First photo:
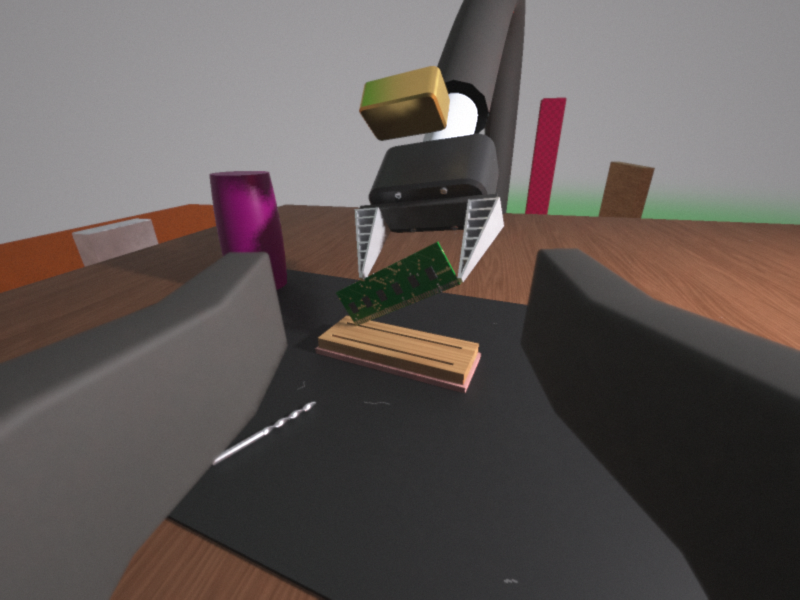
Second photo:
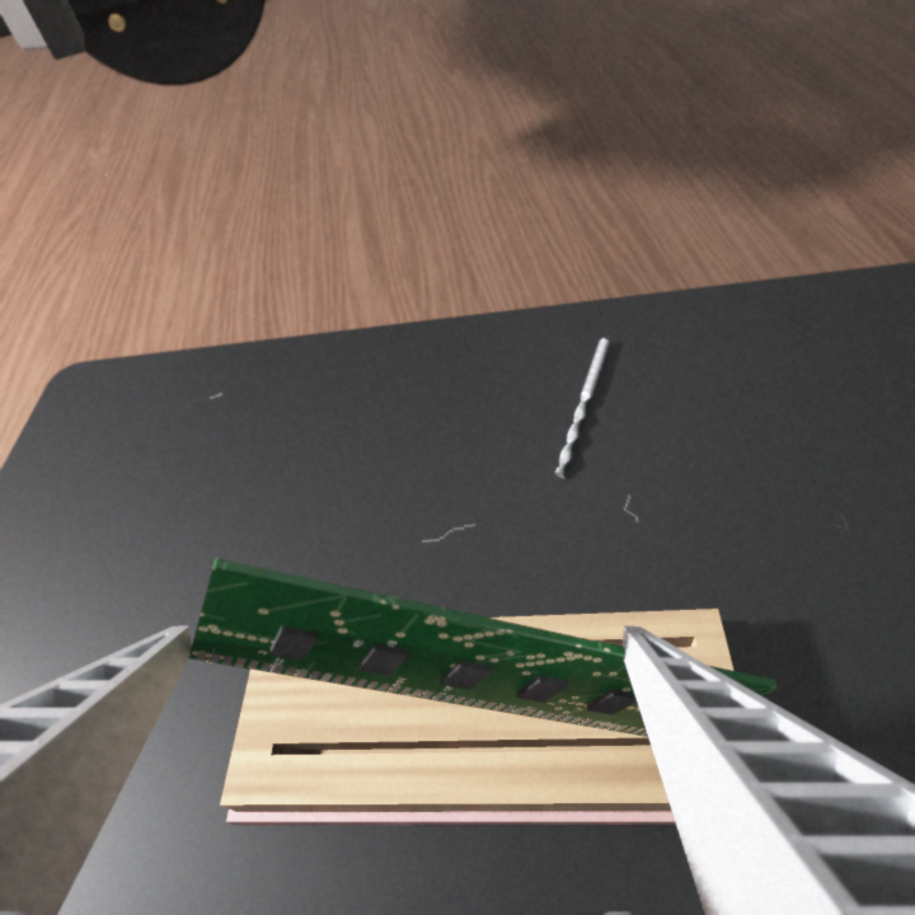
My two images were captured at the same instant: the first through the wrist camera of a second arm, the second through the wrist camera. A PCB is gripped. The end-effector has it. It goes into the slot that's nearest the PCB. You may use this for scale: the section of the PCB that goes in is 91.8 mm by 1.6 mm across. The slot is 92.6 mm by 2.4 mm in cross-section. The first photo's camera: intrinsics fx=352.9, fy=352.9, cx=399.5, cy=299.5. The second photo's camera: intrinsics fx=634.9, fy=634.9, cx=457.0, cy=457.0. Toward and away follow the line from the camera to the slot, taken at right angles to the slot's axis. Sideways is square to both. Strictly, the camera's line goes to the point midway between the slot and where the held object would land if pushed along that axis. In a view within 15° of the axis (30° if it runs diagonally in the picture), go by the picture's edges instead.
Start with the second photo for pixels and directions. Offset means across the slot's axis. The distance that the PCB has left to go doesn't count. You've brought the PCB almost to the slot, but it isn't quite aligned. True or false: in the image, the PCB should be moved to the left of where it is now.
False
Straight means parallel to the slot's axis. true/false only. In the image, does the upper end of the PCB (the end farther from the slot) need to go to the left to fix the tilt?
true
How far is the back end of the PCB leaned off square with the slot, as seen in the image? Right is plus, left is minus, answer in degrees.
29°
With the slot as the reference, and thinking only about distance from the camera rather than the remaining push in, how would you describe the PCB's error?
Further from the camera than the target
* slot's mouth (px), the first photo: (400, 334)
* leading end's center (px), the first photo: (403, 307)
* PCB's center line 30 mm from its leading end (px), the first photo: (381, 269)
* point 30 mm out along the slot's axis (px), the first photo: (400, 297)
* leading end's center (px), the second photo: (454, 700)
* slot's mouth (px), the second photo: (485, 746)
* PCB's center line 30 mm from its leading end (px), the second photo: (534, 632)
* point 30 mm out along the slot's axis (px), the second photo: (468, 699)
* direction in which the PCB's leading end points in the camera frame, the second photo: [-0.40, 0.60, 0.70]
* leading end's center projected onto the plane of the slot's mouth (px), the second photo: (470, 736)
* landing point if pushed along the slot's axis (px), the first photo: (403, 336)
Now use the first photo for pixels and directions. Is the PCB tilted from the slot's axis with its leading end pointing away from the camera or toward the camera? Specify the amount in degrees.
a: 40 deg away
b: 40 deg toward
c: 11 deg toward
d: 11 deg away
c
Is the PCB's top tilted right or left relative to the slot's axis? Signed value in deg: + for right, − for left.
-29
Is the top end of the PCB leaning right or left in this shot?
Left.
